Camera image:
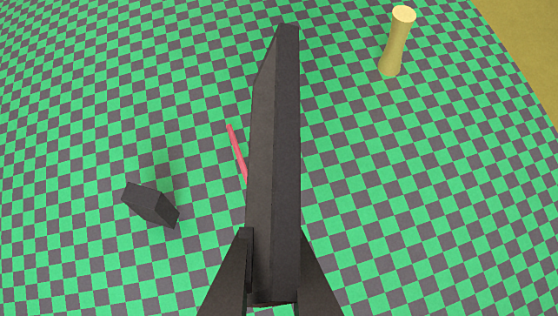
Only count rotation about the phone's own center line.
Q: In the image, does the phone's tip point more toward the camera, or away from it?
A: away
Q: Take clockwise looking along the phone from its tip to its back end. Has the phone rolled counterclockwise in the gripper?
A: yes
